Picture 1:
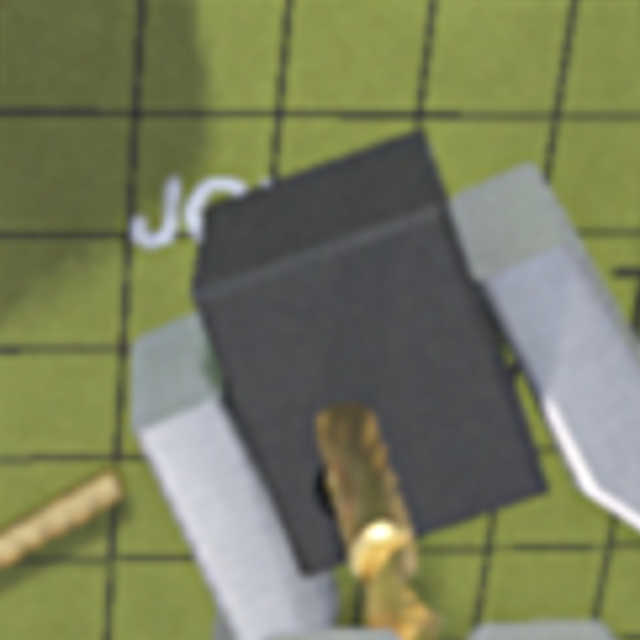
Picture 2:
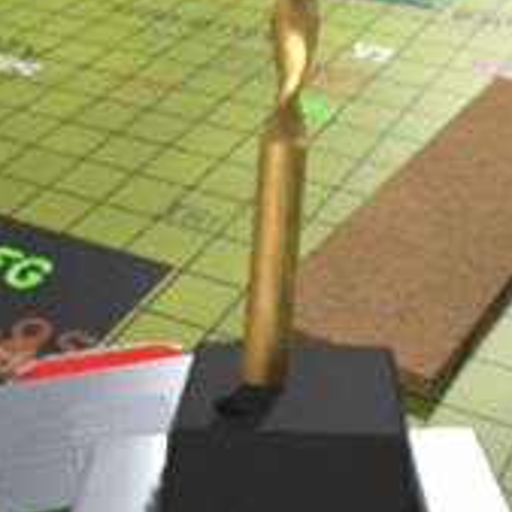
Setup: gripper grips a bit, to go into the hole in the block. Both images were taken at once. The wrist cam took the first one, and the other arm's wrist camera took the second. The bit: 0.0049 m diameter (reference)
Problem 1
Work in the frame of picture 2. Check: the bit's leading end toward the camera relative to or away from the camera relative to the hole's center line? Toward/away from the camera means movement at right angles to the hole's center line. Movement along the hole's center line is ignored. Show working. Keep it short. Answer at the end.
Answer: Picture 2: leading end at (263, 381), hole at (240, 406)
Picture 1: leading end at (345, 426), hole at (346, 490)
Let g be the gap along the axis, d the offset away from picture 2's camera, and s the offset to the right in picture 2
s ≈ 2.3 mm
In picture 2 it looks 2.5 mm out along the axis: 0.93 g + 0.36 d = 2.5
In picture 1 it looks -5.3 mm out along the axis: 0.39 g - 0.87 d - 0.31 s = -5.3
Solving: g = 0.6 mm, d = 5.5 mm
Answer: away
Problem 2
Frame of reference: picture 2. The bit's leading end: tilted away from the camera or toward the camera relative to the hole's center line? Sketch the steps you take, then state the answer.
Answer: If it were straight, the bit would be seen about 70° from end-on
It's seen about 67° from end-on
Its rear end leans 70 - 67 = 3° toward the camera, so its leading end points away from the camera
Answer: away
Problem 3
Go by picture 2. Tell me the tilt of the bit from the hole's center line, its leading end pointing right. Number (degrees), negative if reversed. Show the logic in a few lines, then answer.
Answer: Leading end at (263, 381)
30 mm back along its center line: (288, 94)
If it were straight, that would be at (265, 91)
The difference has a component of 22.5 px right
At about 10.09 px/mm, that's 22.5 / 10.09 = 2.2 mm
Its rear end leans asin(2.2 / 30) = 4° that way, so its leading end points left
Answer: -4
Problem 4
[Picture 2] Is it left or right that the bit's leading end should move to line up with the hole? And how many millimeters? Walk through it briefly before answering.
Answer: Leading end at (263, 381), hole at (240, 406)
Gap along the axis ≈ 0.6 mm
Pushed straight in, it lands at (262, 386)
Its miss has a component of 22.5 px right
Scale that way ≈ 9.94 px/mm
Offset = 22.5 / 9.94 = 2.3 mm
Answer: left, 2.3 mm
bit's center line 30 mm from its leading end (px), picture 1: (393, 588)
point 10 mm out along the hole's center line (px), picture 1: (349, 539)
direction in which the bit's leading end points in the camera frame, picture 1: [-0.10, -0.18, 0.98]
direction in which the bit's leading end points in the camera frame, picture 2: [-0.08, 0.98, 0.17]
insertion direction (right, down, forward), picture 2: [-0.01, 0.99, 0.12]
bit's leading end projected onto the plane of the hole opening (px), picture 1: (345, 423)
